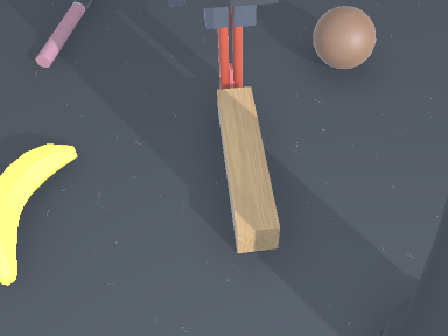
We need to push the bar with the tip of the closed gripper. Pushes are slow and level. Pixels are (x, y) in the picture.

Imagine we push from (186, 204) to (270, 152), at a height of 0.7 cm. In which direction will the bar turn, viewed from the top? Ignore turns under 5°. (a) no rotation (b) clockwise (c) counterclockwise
c
